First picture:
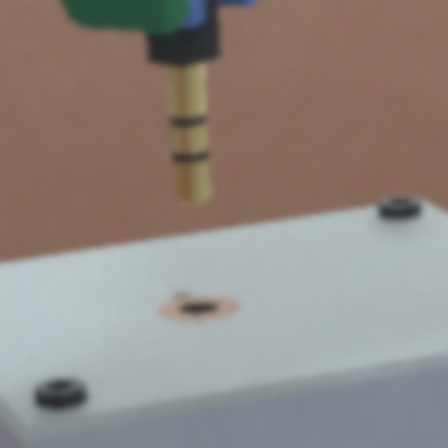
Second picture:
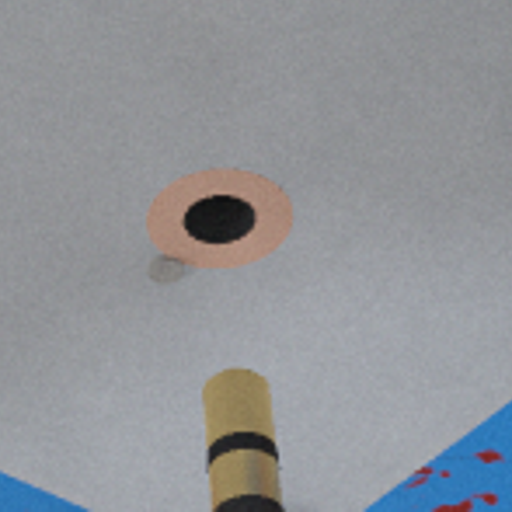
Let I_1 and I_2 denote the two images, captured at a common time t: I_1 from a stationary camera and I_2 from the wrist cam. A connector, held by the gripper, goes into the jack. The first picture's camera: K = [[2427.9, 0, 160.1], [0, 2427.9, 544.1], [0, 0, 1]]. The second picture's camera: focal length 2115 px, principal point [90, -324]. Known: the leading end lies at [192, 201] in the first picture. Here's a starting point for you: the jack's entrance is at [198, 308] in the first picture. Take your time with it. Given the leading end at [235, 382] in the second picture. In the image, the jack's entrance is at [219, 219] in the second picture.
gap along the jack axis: 10.8 mm
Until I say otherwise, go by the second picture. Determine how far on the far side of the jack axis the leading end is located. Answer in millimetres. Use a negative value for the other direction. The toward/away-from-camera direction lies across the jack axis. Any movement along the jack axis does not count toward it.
-0.1
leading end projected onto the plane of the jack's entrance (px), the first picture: [199, 308]
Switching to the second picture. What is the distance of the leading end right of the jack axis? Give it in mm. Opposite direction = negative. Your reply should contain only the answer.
0.0
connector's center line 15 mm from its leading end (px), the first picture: [183, 47]
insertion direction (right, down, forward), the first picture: [0.06, 0.92, 0.39]
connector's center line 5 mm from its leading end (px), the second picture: [243, 467]
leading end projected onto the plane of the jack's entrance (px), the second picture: [219, 218]
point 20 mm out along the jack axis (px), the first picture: [186, 107]
